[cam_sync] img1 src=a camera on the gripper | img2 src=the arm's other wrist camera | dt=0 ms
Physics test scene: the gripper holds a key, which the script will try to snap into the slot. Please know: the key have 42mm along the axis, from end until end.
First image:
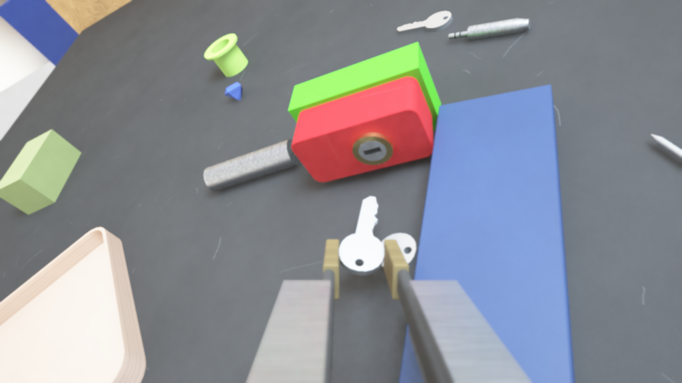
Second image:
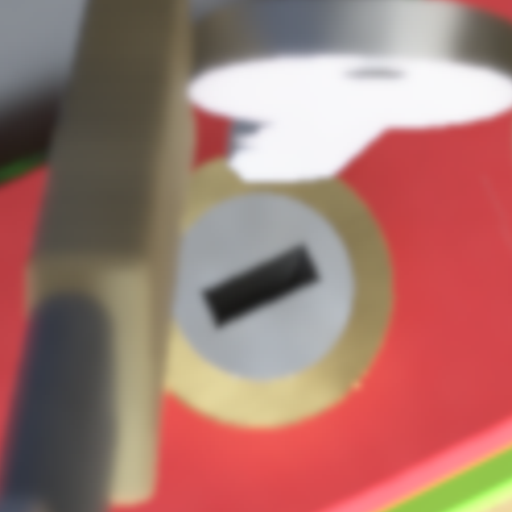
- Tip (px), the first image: (372, 198)
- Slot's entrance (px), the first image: (372, 151)
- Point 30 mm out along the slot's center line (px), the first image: (369, 196)
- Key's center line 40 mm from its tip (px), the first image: (358, 269)
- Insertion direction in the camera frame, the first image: [0.10, -0.77, 0.63]
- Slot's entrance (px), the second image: (261, 285)
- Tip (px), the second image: (262, 160)
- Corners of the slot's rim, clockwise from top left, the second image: (198, 291), (304, 241), (323, 280), (216, 330)
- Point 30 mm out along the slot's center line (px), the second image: (289, 205)
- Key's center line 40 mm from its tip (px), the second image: (383, 34)
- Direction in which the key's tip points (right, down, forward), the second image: [-0.20, 0.34, 0.92]
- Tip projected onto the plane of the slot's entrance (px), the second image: (239, 241)
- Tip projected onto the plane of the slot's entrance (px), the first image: (375, 155)
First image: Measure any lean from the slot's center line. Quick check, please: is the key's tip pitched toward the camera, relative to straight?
No
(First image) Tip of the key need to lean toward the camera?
Yes
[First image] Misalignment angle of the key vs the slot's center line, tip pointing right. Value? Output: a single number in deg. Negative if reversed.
6
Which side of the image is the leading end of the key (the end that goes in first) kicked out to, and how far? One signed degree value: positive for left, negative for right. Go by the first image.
-6°
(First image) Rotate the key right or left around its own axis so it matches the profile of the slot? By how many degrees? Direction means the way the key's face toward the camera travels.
Left, 26 deg
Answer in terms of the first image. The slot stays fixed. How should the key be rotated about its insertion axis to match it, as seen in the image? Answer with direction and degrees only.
counterclockwise 26 degrees
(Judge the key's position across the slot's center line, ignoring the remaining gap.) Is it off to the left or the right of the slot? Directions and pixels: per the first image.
right
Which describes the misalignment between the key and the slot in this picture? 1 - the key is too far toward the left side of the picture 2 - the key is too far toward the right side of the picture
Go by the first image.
2
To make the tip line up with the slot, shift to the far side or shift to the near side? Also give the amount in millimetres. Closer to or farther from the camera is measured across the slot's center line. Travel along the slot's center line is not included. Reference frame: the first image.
Near side, 3.4 mm
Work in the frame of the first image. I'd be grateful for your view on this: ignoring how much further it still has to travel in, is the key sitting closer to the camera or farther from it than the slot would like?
farther
